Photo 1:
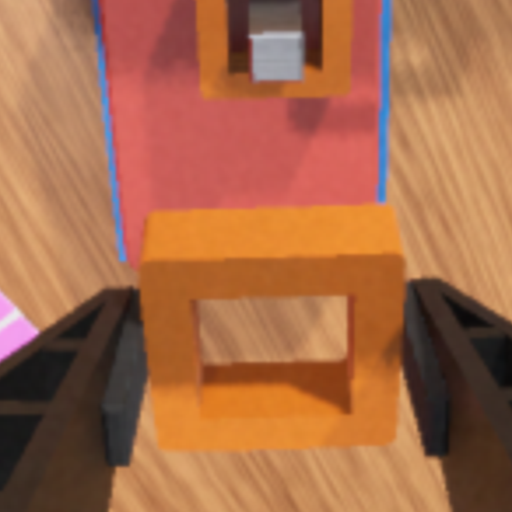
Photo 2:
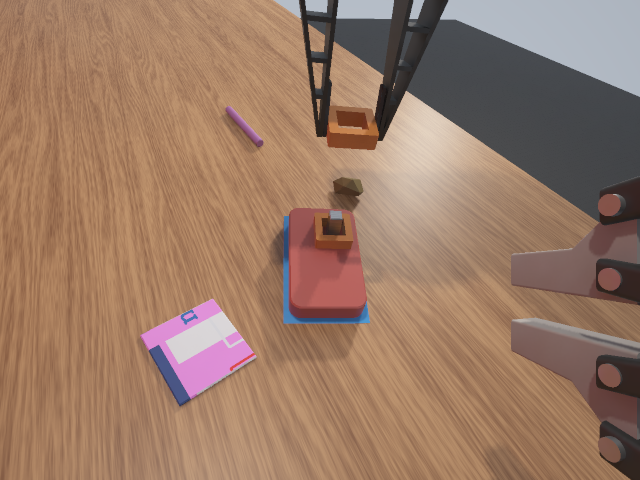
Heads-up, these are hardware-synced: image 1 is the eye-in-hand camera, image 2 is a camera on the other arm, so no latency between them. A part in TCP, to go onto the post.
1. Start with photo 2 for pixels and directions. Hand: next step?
It's lined up and straight, so slide it straight on.
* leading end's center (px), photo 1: (272, 305)
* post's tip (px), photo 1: (276, 59)
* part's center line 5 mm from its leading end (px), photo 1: (273, 339)
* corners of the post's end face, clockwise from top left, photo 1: (252, 39), (298, 38), (299, 79), (253, 81)
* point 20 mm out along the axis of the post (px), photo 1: (279, 129)
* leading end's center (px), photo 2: (349, 134)
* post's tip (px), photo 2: (335, 214)
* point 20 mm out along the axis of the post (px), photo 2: (341, 189)
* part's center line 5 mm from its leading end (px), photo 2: (351, 125)
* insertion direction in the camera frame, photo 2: [-0.13, 0.64, 0.76]
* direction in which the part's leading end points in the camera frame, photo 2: [-0.13, 0.64, 0.75]
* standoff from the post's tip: 55 mm
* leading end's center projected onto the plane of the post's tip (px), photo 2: (333, 214)
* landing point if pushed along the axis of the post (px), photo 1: (265, 59)
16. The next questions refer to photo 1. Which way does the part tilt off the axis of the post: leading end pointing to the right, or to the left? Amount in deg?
left, 0.1°
